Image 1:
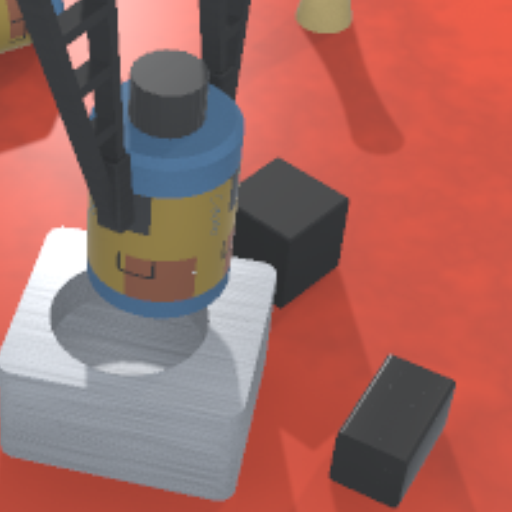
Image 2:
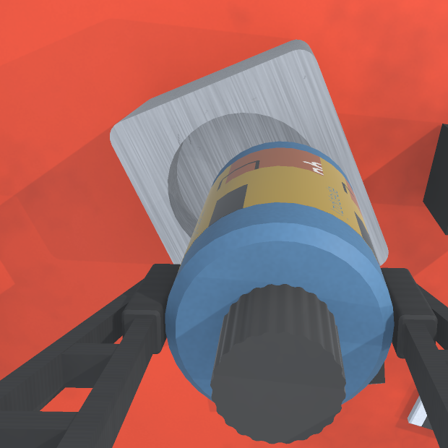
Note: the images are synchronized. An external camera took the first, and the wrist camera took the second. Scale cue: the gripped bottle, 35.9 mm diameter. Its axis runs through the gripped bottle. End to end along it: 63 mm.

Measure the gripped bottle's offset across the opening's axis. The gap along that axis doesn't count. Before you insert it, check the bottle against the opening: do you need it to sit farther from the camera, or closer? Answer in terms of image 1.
Closer

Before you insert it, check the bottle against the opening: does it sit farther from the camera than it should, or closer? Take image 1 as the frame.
Farther

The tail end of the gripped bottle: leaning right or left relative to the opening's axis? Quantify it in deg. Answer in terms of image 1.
0°

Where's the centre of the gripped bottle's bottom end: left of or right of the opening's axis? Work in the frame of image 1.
right
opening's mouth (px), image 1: x=129, y=316
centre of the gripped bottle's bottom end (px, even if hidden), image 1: x=157, y=273
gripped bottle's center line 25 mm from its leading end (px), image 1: x=162, y=198
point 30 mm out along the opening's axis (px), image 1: x=132, y=228
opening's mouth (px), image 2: x=246, y=190
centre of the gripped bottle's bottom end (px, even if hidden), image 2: x=281, y=210
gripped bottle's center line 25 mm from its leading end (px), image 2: x=280, y=258
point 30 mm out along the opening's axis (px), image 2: x=236, y=239
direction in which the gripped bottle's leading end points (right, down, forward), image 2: [0.00, -0.31, 0.95]
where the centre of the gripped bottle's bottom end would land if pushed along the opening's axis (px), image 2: x=281, y=197
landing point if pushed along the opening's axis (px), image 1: x=156, y=299
